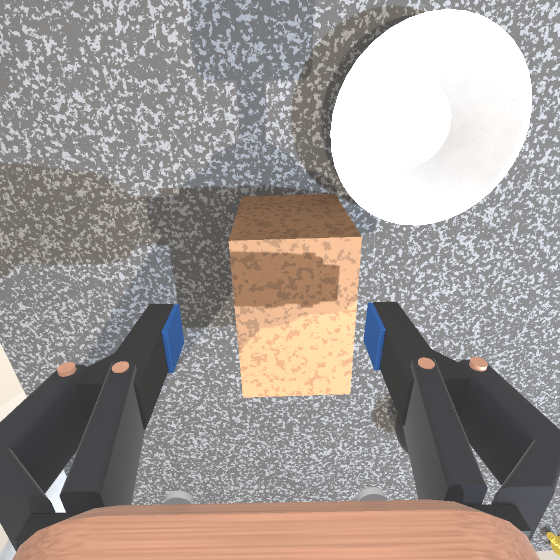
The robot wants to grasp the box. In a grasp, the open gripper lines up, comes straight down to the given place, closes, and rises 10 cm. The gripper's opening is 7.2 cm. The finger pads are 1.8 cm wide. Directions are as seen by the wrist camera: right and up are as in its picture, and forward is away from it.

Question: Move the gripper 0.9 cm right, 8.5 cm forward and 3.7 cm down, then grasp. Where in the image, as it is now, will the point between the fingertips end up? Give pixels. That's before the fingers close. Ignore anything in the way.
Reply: (290, 366)

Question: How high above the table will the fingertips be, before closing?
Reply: 5.1 cm

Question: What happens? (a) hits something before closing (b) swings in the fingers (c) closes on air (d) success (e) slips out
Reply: d

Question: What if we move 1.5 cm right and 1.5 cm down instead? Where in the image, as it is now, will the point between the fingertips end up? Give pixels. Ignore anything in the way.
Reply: (313, 360)

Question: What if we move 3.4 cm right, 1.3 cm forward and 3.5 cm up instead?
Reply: (354, 237)

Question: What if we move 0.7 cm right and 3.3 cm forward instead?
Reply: (290, 314)

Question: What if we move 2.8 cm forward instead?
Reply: (275, 315)
